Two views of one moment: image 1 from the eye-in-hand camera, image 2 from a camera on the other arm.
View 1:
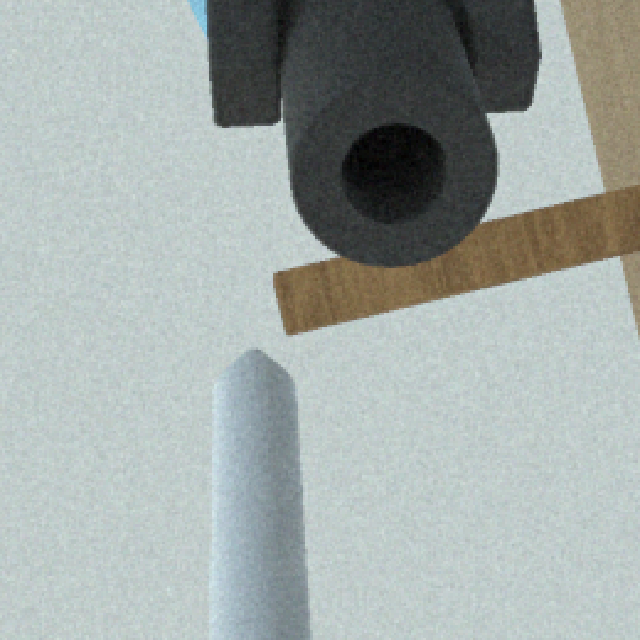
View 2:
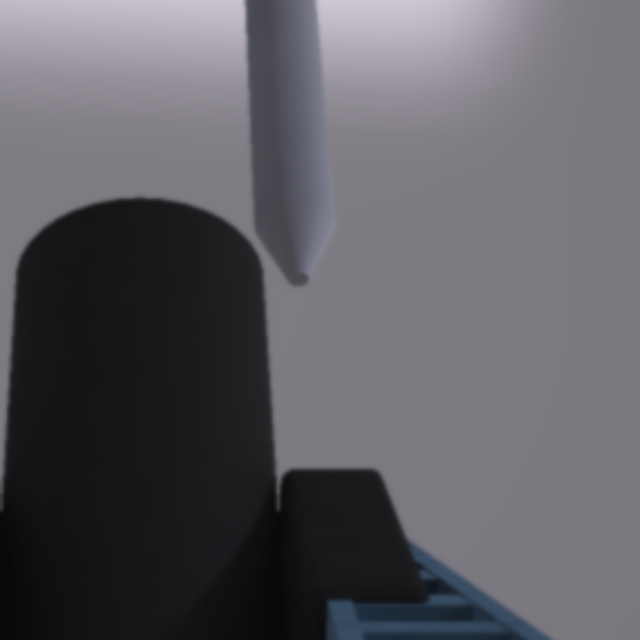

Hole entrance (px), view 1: (394, 174)
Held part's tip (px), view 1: (254, 356)
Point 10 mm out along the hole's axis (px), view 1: (403, 214)
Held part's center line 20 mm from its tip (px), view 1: (256, 462)
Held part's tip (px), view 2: (298, 279)
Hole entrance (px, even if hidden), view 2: (139, 280)
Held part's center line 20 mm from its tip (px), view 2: (289, 142)
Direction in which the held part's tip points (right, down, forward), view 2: [-0.02, 0.74, -0.68]
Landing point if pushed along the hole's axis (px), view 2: (306, 377)
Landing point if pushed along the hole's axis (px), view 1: (250, 301)
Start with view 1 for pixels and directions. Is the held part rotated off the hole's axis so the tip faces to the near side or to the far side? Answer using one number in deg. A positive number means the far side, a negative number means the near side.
-1
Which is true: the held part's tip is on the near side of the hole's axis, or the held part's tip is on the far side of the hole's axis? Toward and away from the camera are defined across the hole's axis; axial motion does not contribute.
Far side
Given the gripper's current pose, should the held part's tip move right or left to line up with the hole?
Right
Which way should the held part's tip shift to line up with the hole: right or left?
Right
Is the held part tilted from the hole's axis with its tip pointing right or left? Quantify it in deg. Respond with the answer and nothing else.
1 degree right
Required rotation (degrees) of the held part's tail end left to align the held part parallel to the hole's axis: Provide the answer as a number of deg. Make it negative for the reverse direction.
-1
